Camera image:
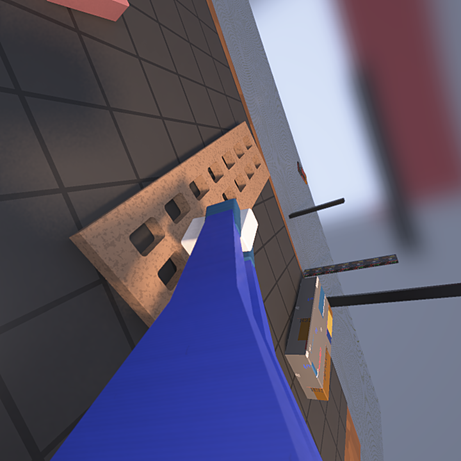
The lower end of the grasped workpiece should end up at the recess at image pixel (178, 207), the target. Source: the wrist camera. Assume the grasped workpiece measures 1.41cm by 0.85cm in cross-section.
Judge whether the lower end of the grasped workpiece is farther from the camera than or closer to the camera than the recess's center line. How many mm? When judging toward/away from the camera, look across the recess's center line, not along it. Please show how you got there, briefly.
Tip at (192, 237), recess at (178, 207)
Gap along the axis ≈ 9.8 mm
Pushed straight in, it lands at (174, 242)
Its miss has a component of 16.4 px closer to the camera
Scale that way ≈ 1.62 px/mm
Offset = 16.4 / 1.62 = 10.1 mm
=> Closer, 10.1 mm
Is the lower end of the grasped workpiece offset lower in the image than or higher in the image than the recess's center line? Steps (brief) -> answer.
Tip at (192, 237), recess at (178, 207)
Gap along the axis ≈ 9.8 mm
Pushed straight in, it lands at (174, 242)
Its miss has a component of 31.4 px down in the image
Scale that way ≈ 2.38 px/mm
Offset = 31.4 / 2.38 = 13.2 mm
=> Lower
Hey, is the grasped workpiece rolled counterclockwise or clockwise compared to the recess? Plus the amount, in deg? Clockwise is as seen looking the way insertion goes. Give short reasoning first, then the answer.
Across its tip, its midline runs from (186, 229) to (197, 244)
Matched to the recess, that would run from (187, 227) to (196, 245)
So it's rolled about 11° counterclockwise
=> Counterclockwise, 11°
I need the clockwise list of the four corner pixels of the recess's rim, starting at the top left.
(162, 206), (180, 191), (191, 208), (175, 225)
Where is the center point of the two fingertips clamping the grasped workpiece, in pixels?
(230, 223)
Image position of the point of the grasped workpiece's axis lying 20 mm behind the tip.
(238, 230)
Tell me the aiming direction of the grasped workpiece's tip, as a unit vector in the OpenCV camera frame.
[-0.88, 0.13, 0.45]
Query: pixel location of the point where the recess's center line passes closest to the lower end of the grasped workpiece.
(195, 200)
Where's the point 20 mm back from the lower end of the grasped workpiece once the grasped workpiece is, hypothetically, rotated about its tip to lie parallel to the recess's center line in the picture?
(235, 223)
